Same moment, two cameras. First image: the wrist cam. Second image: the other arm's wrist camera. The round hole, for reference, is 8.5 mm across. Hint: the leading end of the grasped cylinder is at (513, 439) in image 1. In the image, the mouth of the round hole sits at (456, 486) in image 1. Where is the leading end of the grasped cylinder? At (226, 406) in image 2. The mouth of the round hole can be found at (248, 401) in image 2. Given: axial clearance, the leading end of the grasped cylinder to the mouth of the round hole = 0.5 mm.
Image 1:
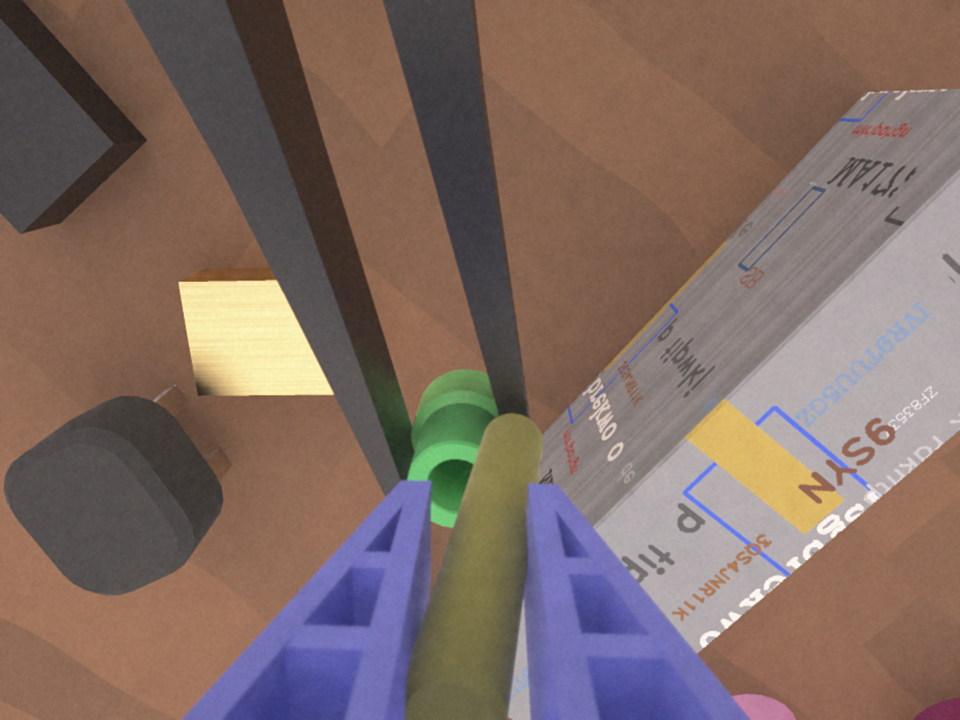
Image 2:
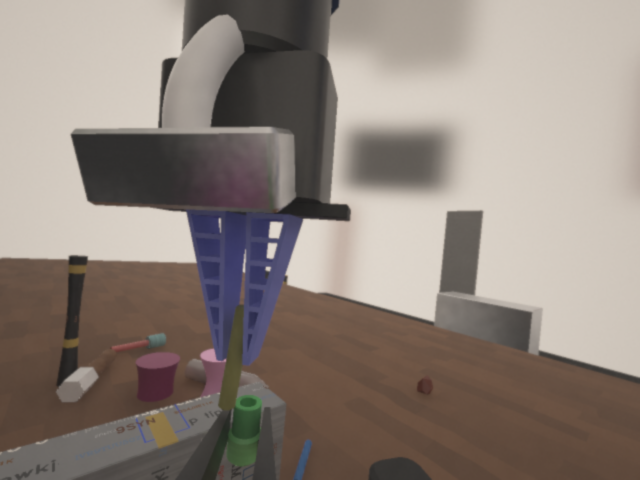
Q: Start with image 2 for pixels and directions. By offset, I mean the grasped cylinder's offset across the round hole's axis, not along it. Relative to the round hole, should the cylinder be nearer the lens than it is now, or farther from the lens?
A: Farther
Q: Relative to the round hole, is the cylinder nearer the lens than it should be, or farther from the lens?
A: Nearer
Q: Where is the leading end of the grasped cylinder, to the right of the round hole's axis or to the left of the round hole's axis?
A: left
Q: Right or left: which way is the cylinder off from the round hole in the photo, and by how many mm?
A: Left, 10.4 mm
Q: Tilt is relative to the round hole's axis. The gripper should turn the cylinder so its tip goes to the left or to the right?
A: So the tip goes to the right.
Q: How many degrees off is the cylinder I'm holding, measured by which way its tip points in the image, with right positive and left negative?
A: -5.0°
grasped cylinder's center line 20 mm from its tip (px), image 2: (233, 367)
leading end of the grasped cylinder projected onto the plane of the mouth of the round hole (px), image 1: (513, 437)
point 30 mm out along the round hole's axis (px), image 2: (253, 343)
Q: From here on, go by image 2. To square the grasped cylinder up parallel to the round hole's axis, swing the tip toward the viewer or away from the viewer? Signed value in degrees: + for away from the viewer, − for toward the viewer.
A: -2.8
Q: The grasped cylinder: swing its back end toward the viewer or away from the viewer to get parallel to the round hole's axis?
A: away
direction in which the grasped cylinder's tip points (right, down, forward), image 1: [0.14, -0.30, 0.94]
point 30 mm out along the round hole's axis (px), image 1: (436, 626)
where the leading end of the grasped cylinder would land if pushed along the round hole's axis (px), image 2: (226, 407)
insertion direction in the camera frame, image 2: [-0.09, 1.00, 0.03]
